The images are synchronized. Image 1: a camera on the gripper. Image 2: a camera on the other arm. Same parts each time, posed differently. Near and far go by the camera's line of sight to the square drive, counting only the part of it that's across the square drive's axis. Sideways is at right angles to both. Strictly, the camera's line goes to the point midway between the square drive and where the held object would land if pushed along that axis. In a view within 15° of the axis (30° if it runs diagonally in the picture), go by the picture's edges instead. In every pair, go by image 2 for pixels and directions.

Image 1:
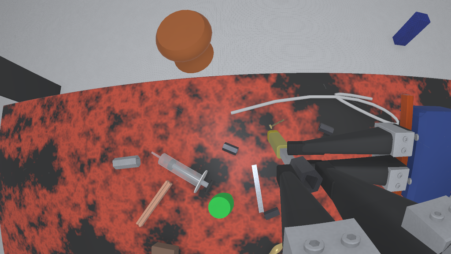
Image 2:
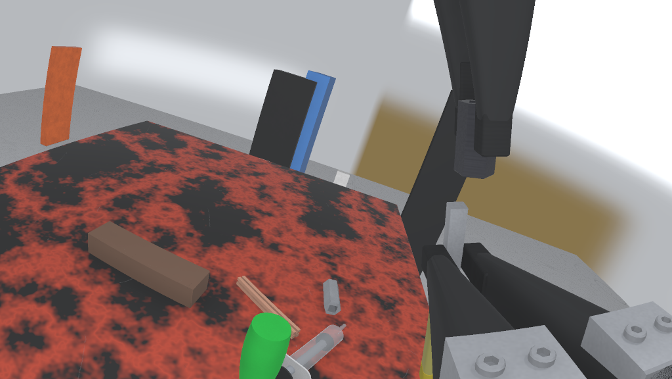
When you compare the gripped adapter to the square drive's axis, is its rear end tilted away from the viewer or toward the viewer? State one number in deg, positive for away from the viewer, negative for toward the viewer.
-0.1
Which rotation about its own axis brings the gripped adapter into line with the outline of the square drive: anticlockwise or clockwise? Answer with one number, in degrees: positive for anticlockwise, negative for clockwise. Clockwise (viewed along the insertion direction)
+19.6
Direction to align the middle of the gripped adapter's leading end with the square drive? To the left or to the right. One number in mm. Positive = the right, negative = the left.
-4.7
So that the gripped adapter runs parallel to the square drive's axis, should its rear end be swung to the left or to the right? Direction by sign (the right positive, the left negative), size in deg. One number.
-1.0
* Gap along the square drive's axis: 11.8 mm

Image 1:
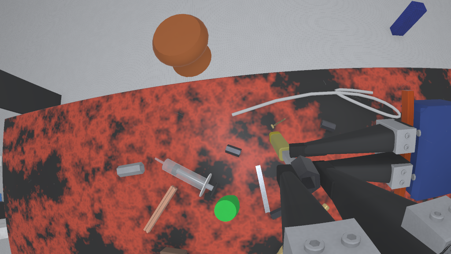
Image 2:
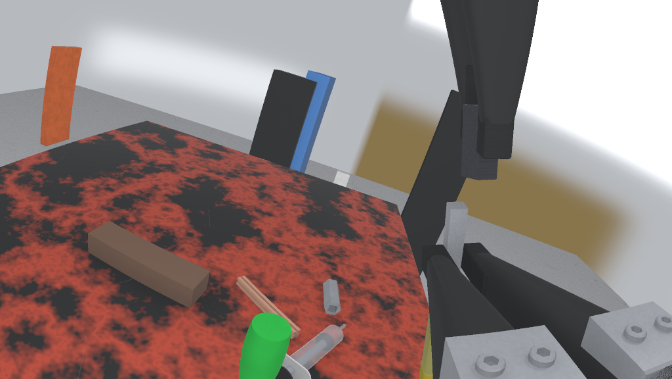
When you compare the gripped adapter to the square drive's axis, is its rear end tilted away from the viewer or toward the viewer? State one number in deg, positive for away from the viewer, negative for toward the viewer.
+5.2
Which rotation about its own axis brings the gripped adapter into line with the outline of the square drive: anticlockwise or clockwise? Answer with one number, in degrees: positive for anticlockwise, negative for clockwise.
-5.6
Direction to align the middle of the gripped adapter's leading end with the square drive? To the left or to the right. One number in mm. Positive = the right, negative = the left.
-6.8
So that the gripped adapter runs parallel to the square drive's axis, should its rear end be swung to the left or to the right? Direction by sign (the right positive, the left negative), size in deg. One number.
+1.9
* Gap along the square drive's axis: 10.7 mm

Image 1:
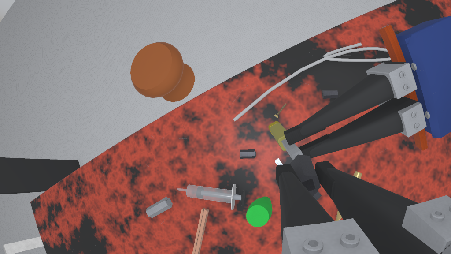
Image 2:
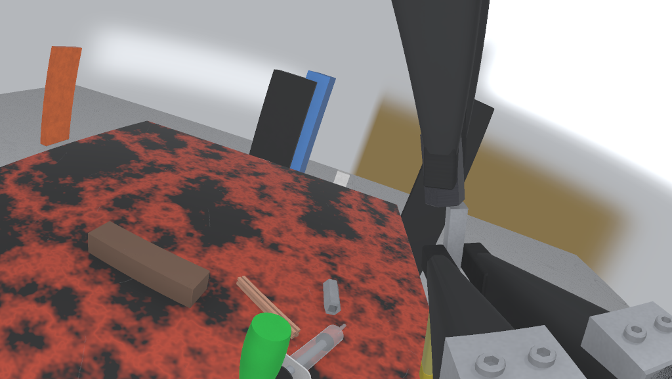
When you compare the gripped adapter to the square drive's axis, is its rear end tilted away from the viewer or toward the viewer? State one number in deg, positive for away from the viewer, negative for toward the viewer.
+7.1
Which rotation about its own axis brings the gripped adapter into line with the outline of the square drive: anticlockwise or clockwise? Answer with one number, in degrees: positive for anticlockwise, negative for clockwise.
+2.9
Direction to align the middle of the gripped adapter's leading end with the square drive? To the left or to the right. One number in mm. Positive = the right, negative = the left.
+4.3
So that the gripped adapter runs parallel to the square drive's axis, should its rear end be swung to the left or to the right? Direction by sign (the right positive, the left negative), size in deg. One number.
+7.1
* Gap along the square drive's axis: 1.3 mm
